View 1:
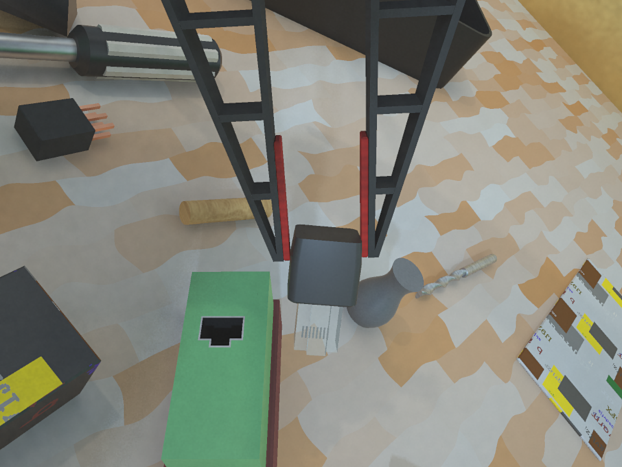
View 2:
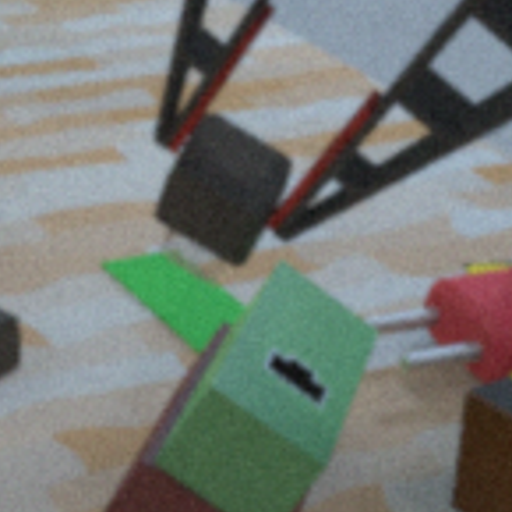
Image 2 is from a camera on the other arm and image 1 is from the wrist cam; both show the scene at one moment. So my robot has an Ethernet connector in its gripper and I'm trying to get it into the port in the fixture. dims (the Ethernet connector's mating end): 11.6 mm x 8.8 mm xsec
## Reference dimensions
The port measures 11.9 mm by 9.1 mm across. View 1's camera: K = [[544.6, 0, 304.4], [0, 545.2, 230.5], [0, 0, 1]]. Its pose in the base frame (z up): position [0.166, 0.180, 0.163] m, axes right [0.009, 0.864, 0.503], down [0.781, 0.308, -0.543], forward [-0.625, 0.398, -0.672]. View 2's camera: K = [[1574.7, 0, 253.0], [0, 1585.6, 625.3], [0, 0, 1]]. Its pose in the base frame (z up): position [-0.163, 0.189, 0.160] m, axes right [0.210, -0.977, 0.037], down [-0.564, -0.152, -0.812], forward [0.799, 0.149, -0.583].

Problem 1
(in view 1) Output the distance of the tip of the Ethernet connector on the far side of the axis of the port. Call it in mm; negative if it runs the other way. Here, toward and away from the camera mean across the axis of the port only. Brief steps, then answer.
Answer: View 1: leading end at (314, 345), port at (221, 328)
View 2: leading end at (196, 258), port at (296, 378)
Let g be the gap along the axis, d the offset away from view 1's camera, and s the offset to the right in view 1
s ≈ 25.0 mm
In view 1 it looks -11.8 mm out along the axis: 0.51 g + 0.85 d - 0.13 s = -11.8
In view 2 it looks 5.4 mm out along the axis: 0.88 g - 0.45 d - 0.13 s = 5.4
Solving: g = 3.6 mm, d = -12.2 mm
=> -12.2

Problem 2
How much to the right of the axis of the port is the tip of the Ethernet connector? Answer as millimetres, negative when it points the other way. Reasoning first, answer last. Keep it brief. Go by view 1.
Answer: Leading end at (314, 345), port at (221, 328)
Gap along the axis ≈ 3.6 mm
Pushed straight in, it lands at (314, 351)
Its miss has a component of 88.7 px right
Scale that way ≈ 3.55 px/mm
Offset = 88.7 / 3.55 = 25.0 mm
=> 25.0

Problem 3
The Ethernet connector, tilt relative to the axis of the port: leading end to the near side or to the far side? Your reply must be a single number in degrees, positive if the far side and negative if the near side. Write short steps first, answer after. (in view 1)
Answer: Leading end at (314, 345)
30 mm back along its center line: (326, 241)
If it were straight, that would be at (314, 284)
The difference has a component of 53.5 px to the far side
At about 3.37 px/mm, that's 53.5 / 3.37 = 15.9 mm
Its back end leans asin(15.9 / 30) = 32° that way, so its leading end points to the near side
=> -32

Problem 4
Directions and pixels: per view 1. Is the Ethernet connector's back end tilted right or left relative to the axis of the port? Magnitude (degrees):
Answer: Right, 12 degrees

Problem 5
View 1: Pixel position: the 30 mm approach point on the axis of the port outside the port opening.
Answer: (205, 267)

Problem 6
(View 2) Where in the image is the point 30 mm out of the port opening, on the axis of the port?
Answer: (394, 252)

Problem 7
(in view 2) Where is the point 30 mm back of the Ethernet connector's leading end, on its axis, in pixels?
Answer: (231, 170)

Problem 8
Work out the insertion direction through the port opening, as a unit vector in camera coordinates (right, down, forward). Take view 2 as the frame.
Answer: [-0.53, 0.61, 0.58]

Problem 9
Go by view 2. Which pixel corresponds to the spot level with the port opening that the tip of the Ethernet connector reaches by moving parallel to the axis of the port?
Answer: (185, 273)
